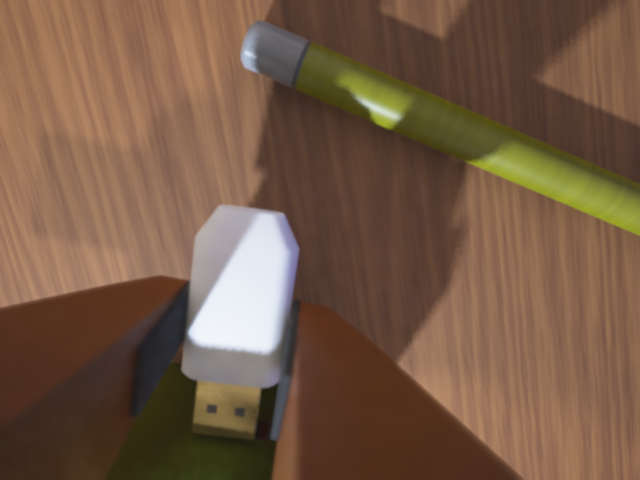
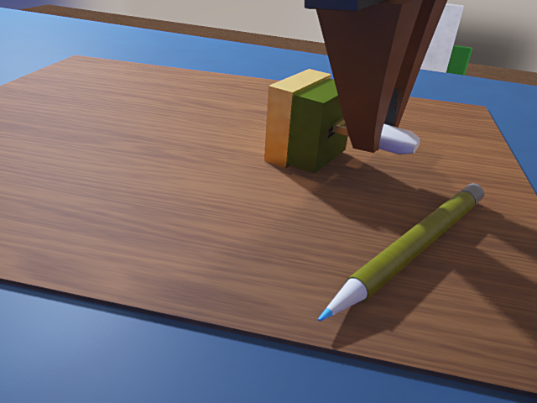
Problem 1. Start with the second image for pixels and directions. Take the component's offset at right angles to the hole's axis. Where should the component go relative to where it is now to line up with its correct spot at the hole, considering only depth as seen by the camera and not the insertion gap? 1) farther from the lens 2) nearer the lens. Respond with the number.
2

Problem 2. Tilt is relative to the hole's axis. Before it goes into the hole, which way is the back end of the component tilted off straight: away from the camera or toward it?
The back end is tilted 3° away from the camera.

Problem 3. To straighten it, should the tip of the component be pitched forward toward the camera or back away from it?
The tip should be pitched back away from the camera.

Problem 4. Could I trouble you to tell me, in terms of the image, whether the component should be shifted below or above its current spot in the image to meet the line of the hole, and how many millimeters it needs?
Below, 3 mm

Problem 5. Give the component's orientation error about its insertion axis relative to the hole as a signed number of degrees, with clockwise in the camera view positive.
-2°

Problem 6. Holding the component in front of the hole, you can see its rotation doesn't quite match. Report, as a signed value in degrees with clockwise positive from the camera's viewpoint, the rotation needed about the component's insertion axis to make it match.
+2 degrees
